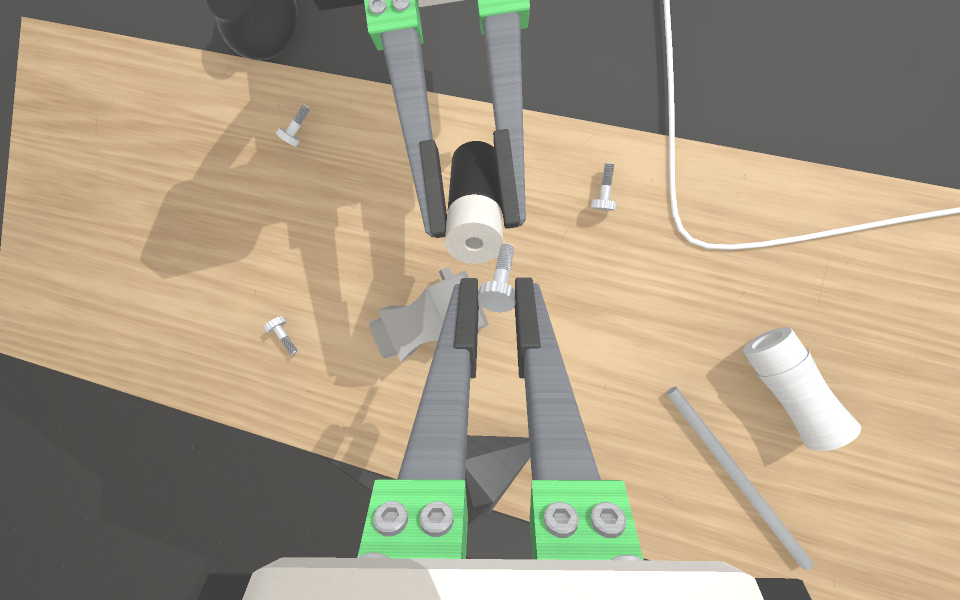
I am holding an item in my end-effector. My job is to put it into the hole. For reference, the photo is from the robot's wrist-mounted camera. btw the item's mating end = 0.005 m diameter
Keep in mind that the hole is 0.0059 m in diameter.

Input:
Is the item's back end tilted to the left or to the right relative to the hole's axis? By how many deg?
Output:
10° left
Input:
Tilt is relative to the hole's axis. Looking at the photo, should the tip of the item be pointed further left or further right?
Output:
It should be pointed further left.
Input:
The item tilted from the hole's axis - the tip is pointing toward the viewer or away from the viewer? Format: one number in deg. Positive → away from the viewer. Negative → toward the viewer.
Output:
-5
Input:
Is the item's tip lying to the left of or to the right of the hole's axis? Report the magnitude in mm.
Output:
11.2 mm right
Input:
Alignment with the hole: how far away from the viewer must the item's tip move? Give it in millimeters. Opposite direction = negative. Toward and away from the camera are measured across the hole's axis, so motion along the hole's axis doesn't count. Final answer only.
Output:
+0.3
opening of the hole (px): [474, 244]
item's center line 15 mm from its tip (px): [499, 283]
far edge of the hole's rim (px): [474, 250]
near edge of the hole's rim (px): [473, 237]
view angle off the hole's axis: 45°
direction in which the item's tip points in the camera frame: [0.19, -0.82, 0.54]
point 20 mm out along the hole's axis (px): [472, 290]
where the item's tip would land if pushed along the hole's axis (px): [507, 243]
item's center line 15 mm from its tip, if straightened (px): [508, 282]
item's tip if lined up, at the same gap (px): [473, 248]
